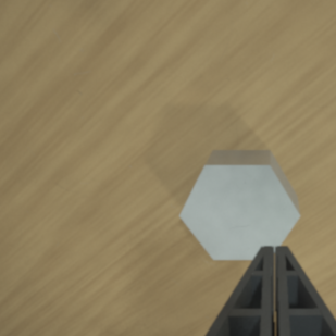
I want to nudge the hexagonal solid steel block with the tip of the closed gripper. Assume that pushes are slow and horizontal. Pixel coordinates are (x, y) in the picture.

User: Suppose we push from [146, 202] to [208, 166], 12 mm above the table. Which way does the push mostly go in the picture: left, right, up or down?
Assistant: right

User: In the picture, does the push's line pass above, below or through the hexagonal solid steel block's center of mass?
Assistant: Above it

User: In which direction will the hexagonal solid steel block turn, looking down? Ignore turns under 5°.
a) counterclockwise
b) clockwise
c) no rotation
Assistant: b
